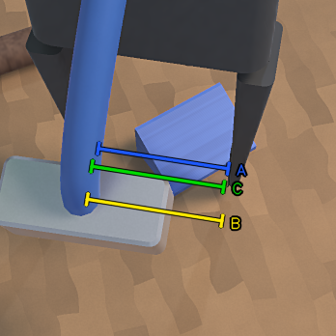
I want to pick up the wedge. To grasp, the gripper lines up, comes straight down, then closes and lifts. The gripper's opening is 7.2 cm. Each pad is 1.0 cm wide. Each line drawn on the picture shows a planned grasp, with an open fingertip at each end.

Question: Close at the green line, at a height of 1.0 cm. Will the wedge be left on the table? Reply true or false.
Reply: true
